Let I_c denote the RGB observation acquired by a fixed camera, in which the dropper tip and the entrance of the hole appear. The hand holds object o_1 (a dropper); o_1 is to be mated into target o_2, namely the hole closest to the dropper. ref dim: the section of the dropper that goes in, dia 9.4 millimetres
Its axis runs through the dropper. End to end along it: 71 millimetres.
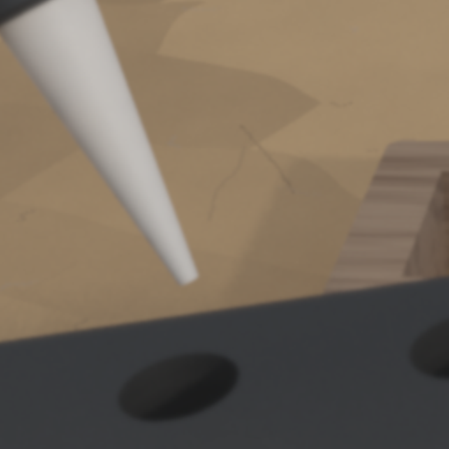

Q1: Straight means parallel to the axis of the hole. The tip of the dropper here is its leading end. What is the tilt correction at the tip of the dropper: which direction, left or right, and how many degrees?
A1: Left, 13°

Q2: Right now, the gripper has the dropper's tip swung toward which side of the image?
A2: Right

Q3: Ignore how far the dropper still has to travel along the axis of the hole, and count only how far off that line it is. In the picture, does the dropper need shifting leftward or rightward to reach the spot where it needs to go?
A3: It needs shifting leftward.

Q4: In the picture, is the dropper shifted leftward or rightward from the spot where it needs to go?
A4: It's shifted rightward.

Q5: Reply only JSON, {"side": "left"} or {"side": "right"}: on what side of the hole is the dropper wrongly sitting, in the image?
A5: {"side": "right"}

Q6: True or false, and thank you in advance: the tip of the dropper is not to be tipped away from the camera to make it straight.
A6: False

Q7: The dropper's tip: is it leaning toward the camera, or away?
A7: toward

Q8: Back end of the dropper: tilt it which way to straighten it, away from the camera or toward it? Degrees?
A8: Toward the camera, 20°

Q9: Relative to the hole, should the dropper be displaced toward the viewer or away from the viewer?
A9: Toward the viewer

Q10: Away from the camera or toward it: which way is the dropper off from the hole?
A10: away
